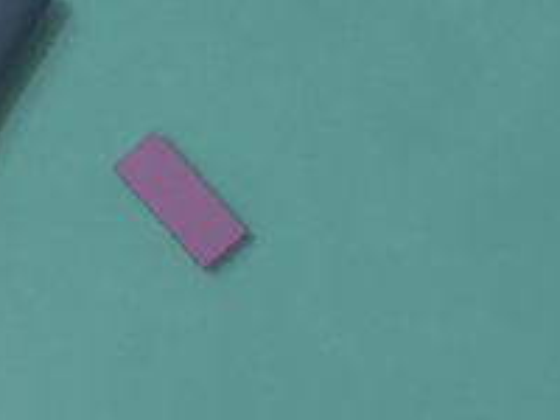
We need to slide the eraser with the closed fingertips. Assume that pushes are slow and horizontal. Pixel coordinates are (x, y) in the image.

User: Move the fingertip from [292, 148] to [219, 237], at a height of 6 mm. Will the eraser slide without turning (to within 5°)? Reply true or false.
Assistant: false
